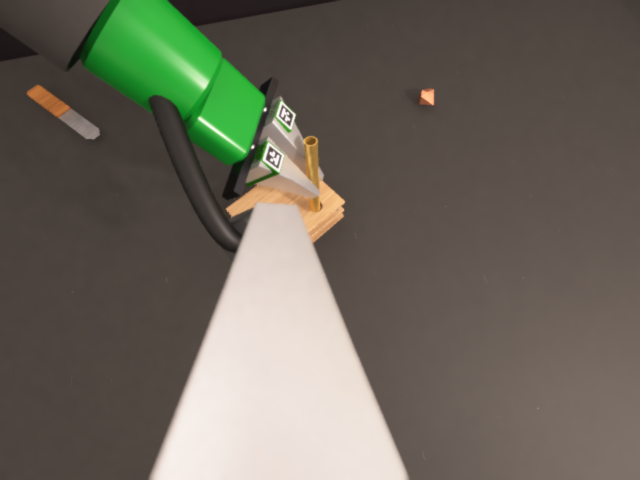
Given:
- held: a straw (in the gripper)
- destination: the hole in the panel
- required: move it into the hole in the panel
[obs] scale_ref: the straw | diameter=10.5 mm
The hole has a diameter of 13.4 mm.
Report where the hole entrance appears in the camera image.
(315, 206)
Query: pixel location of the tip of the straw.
(314, 208)
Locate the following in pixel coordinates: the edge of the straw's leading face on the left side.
(309, 208)
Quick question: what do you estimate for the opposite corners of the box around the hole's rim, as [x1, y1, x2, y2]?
[309, 200, 322, 212]
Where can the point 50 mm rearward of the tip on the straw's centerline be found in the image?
(312, 169)
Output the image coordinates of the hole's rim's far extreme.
(315, 200)
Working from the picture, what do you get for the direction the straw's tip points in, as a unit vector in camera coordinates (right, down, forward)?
[0.03, 0.54, 0.84]
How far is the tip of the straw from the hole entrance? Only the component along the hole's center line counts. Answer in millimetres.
4 mm
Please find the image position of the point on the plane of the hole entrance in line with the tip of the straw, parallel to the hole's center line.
(315, 210)
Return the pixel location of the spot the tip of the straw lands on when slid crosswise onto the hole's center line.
(315, 203)
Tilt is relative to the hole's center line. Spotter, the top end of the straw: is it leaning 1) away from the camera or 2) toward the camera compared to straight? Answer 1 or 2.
1
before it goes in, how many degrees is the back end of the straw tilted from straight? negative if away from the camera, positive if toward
-10°
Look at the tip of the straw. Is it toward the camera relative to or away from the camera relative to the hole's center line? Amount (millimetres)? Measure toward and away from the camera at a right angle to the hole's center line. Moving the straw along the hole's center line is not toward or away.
toward, 4 mm
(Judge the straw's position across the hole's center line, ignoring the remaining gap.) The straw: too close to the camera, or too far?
Too close
